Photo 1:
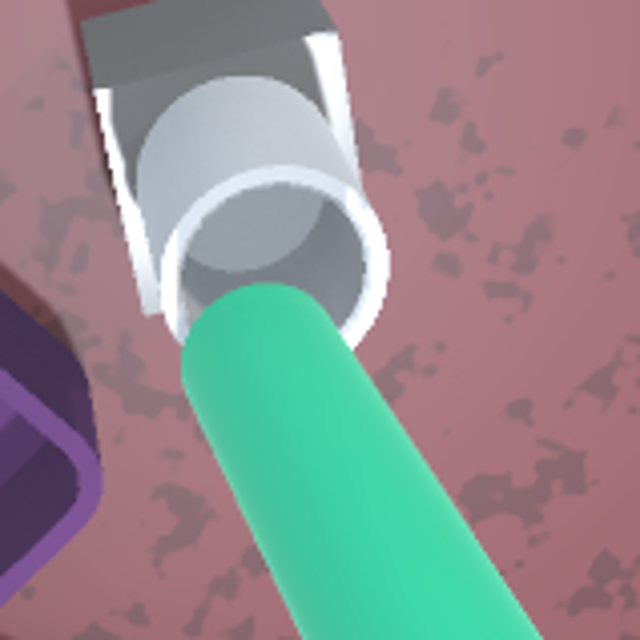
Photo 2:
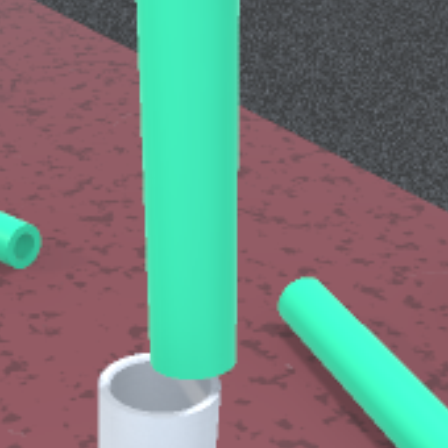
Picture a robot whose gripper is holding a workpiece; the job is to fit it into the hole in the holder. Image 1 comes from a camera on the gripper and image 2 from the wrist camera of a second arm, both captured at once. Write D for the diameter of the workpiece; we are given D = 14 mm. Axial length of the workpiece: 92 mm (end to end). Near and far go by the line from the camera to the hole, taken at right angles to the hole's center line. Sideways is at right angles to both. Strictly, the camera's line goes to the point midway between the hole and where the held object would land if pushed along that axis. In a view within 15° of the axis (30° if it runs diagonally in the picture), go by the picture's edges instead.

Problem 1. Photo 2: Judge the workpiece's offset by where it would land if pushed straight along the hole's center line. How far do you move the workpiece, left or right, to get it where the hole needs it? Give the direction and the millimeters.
5 mm left

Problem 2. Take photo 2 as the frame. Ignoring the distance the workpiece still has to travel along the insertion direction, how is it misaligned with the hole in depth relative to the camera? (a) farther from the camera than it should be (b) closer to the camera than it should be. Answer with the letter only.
a

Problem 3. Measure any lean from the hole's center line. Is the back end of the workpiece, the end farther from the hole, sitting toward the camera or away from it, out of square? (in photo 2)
Away from it

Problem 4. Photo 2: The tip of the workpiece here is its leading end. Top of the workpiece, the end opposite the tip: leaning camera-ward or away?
Away

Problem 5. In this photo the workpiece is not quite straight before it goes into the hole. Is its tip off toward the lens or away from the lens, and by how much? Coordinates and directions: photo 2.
Toward the lens, 4°

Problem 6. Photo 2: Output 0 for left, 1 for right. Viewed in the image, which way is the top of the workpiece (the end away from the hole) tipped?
0
